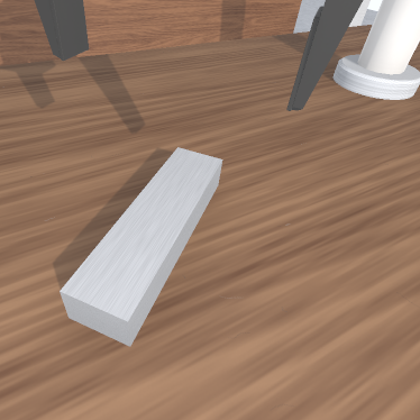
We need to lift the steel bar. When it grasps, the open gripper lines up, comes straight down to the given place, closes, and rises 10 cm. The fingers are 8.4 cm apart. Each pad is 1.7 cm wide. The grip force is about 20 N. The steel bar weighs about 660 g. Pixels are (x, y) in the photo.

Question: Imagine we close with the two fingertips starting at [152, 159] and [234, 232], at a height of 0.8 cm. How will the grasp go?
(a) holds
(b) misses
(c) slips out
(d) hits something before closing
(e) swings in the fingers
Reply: e
